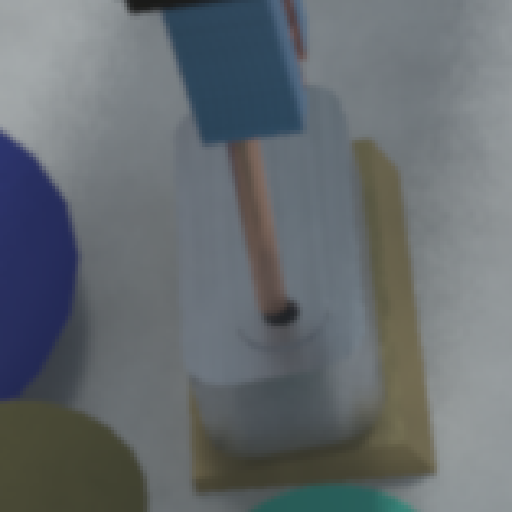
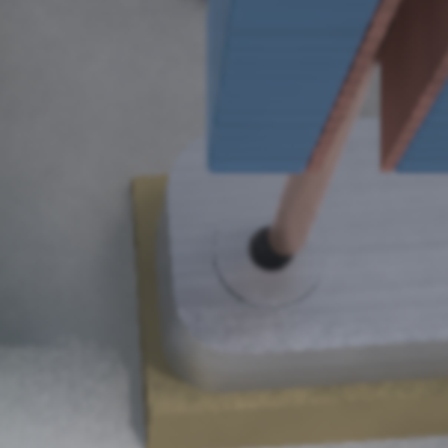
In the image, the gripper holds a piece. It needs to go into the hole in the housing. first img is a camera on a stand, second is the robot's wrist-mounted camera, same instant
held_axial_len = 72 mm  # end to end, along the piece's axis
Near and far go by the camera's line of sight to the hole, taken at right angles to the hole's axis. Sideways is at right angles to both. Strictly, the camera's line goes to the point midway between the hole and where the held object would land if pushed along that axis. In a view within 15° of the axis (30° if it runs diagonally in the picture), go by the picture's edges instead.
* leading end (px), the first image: (272, 302)
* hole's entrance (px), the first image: (281, 312)
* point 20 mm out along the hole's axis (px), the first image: (259, 231)
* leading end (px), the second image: (288, 235)
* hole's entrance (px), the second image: (271, 249)
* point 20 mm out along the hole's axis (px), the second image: (300, 185)
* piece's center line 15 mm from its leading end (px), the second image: (301, 197)
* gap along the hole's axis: 0 mm
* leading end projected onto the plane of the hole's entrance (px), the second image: (287, 237)
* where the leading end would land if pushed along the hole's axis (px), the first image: (272, 304)
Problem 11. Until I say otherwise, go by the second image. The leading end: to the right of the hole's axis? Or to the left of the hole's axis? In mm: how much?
1 mm right
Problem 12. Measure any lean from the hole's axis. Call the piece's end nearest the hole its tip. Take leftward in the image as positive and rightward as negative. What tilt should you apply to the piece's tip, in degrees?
2°
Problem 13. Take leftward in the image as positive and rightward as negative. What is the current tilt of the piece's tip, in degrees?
-2°
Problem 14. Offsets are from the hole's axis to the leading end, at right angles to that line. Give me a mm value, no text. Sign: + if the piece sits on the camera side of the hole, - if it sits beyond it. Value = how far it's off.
-3
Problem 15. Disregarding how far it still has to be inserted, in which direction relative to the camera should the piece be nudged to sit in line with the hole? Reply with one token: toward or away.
toward
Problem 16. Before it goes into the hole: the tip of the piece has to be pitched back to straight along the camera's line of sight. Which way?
Toward the lens
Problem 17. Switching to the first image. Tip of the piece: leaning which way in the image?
Left
